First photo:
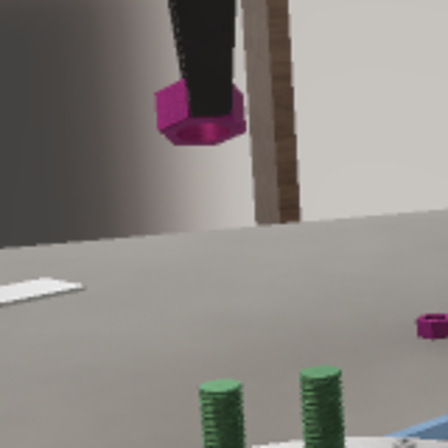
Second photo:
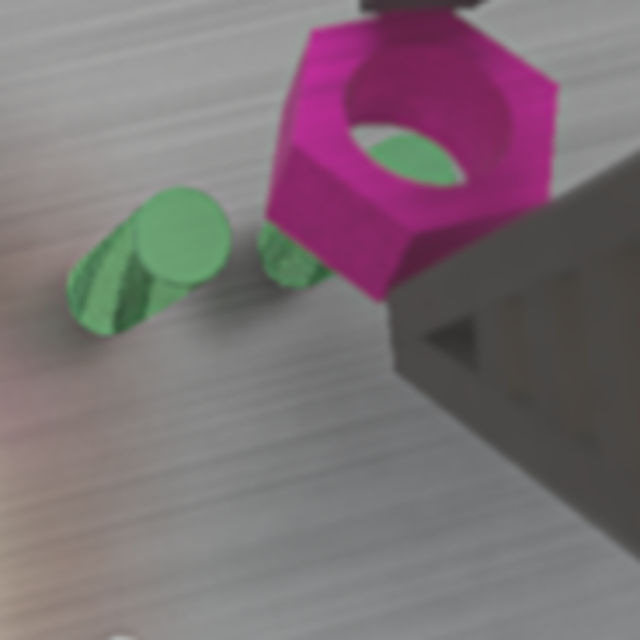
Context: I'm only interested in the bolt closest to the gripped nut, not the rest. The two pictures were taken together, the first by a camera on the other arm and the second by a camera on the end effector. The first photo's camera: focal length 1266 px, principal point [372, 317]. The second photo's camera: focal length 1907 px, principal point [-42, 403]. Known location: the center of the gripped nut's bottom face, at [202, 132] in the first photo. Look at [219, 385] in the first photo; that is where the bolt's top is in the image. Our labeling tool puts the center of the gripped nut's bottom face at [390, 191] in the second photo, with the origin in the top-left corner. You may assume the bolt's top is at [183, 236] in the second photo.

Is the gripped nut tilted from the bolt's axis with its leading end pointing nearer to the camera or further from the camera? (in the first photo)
nearer

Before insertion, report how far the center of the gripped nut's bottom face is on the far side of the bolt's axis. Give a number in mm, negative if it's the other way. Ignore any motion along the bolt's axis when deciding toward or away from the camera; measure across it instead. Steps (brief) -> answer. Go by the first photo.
The first photo: leading end at [202, 132], bolt at [219, 385]
The second photo: leading end at [390, 191], bolt at [183, 236]
Let g be the gap along the axis, d the offset away from the first photo's camera, and s the offset to the right in the first photo
s ≈ 0.3 mm
In the first photo it looks 41.3 mm out along the axis: 0.96 g + 0.27 d = 41.3
In the second photo it looks 4.7 mm across the axis (down is positive): -0.81 d + 0.59 s = 4.7
Solving: g = 44.6 mm, d = -5.6 mm
=> -5.6
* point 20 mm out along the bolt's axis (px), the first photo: [211, 273]
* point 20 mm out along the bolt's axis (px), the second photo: [254, 181]
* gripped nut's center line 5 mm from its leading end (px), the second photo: [417, 134]
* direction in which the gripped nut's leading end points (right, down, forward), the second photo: [-0.08, 0.48, 0.87]
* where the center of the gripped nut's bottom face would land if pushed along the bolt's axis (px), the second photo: [189, 309]
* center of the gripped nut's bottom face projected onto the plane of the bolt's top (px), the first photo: [222, 393]

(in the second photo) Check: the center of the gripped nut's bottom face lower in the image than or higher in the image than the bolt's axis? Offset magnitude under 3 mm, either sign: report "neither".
lower
